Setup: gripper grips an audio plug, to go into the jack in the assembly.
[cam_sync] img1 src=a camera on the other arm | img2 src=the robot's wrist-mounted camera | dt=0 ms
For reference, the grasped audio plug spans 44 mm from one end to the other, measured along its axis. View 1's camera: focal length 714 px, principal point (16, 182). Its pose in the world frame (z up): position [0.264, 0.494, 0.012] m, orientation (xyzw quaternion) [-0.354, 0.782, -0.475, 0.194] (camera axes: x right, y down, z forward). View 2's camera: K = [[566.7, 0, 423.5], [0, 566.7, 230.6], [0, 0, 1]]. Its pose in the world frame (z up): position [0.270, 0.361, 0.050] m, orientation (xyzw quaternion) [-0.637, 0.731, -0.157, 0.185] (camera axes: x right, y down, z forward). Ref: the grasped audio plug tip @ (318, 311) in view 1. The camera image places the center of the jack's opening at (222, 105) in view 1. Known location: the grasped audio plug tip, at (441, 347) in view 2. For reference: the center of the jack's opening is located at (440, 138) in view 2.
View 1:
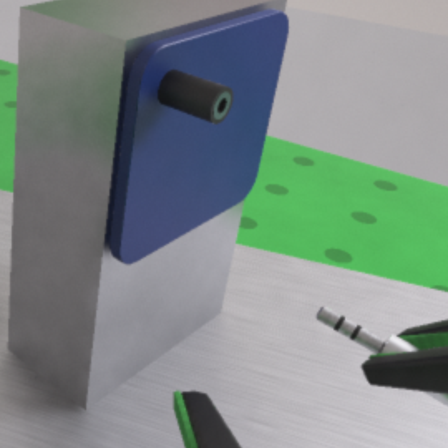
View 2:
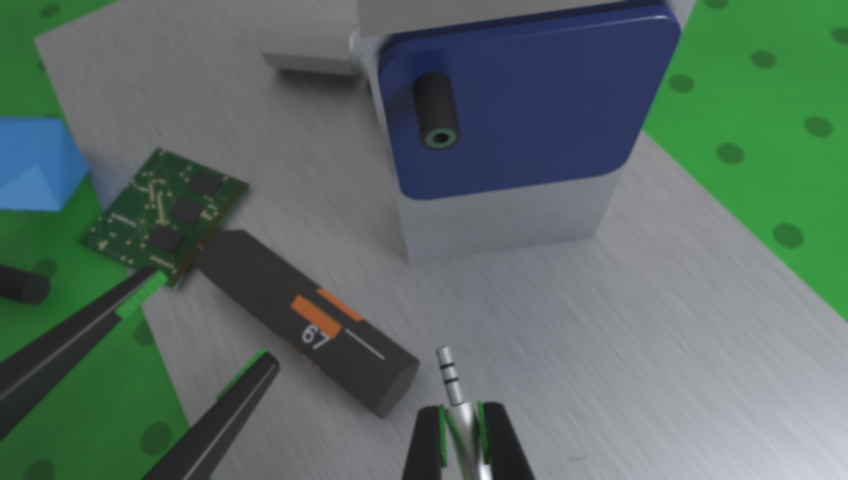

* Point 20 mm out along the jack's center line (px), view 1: (303, 134)
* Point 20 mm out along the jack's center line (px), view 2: (454, 218)
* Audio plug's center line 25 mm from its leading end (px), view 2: (471, 455)
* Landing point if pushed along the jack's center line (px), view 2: (424, 220)
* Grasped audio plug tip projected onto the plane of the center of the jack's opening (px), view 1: (184, 242)
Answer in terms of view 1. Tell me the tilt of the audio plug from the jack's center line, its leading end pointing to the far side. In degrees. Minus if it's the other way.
-11
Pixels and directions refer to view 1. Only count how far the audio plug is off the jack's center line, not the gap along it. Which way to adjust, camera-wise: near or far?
Near.
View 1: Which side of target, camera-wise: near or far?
Far.
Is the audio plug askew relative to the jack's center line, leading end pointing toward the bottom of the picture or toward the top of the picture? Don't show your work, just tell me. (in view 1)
Up
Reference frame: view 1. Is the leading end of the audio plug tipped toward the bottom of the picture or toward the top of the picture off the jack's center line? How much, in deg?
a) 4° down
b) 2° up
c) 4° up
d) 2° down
c
